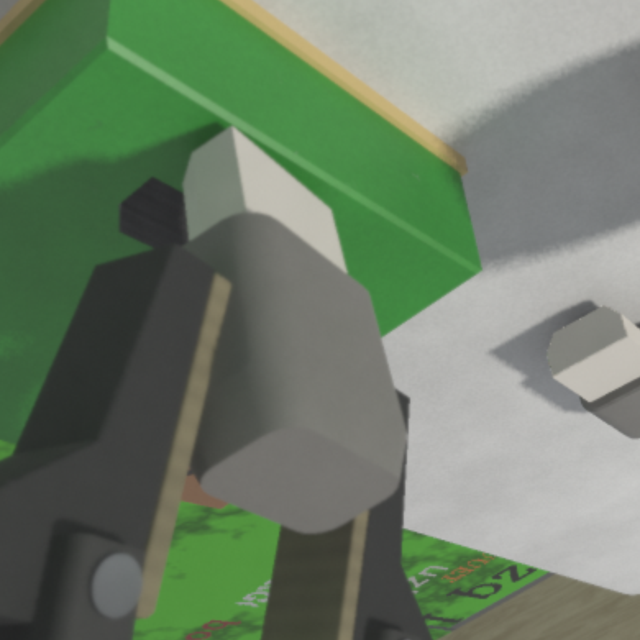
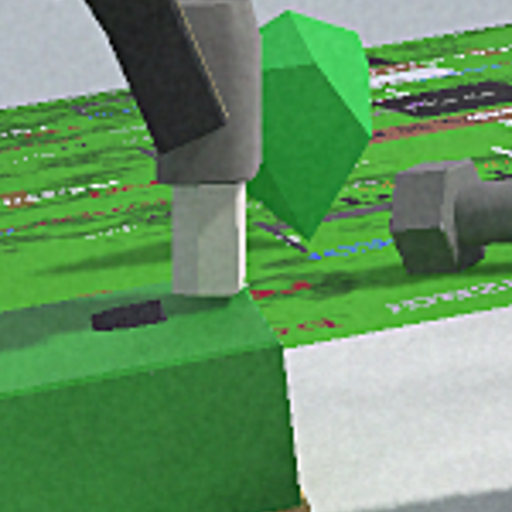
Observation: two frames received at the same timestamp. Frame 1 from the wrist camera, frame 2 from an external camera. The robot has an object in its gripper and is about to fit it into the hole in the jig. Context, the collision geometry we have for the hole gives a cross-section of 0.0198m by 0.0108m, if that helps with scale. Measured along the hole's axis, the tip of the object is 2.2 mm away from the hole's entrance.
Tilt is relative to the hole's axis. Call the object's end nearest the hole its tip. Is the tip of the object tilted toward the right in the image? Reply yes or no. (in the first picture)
no
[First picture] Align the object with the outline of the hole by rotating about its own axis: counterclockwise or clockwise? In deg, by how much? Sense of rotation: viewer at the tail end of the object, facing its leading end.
10° counterclockwise
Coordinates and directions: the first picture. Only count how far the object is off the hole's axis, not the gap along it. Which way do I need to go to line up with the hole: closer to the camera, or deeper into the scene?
Deeper into the scene.
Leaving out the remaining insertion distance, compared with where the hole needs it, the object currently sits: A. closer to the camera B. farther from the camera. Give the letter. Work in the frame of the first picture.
A
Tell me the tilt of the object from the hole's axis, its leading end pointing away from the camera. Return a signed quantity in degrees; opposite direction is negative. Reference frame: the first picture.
4
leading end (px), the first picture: [252, 189]
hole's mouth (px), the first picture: [191, 232]
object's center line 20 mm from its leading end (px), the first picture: [273, 306]
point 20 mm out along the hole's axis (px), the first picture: [189, 356]
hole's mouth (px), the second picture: [127, 316]
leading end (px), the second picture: [209, 285]
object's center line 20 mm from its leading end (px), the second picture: [209, 152]
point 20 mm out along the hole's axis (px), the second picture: [112, 183]
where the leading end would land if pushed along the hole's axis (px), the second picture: [211, 299]
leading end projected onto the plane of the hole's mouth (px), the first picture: [251, 177]
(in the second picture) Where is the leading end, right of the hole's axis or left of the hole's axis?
right
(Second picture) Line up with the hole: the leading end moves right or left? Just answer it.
left
